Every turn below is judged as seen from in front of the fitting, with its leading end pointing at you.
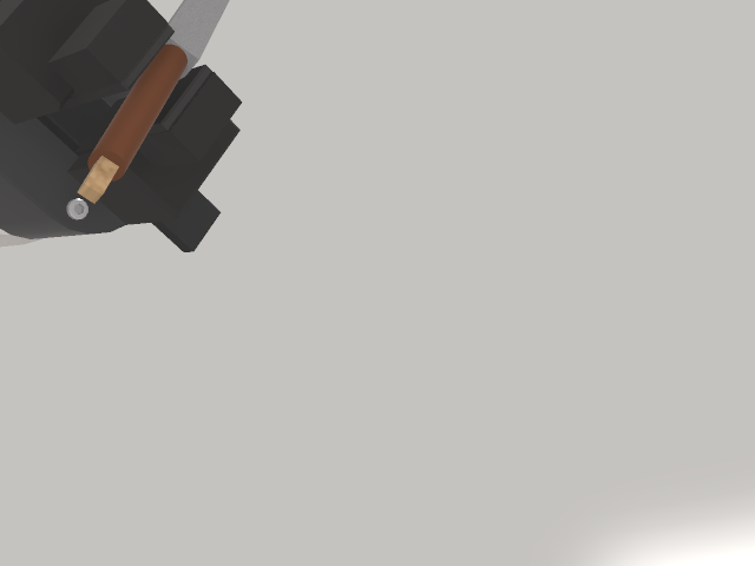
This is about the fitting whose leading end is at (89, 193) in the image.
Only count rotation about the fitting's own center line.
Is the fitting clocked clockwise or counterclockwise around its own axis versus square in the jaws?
counterclockwise
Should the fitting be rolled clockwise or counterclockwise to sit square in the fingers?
clockwise
